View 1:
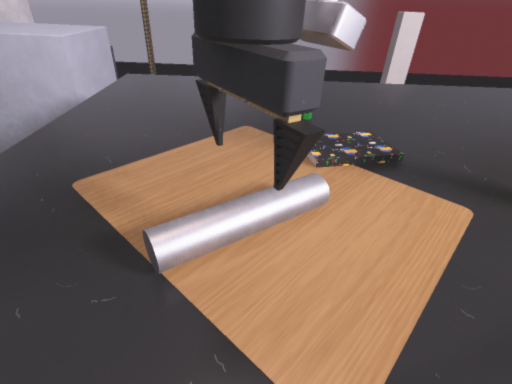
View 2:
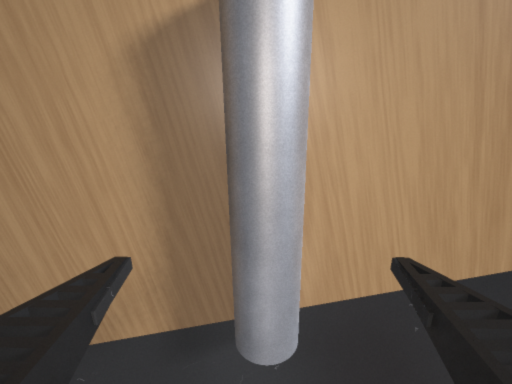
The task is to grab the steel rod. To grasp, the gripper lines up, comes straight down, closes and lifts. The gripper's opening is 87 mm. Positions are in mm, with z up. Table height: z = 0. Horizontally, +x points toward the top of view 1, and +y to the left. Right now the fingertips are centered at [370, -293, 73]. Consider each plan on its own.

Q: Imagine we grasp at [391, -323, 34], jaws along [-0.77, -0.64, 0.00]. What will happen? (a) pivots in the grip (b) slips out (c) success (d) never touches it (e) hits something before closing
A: b

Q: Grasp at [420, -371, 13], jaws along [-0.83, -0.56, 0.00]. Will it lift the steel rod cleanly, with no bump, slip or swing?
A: No.

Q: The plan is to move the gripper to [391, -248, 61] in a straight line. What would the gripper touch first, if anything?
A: Nothing

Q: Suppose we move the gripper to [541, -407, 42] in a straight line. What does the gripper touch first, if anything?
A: Nothing

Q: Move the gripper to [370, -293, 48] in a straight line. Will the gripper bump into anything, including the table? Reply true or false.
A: false
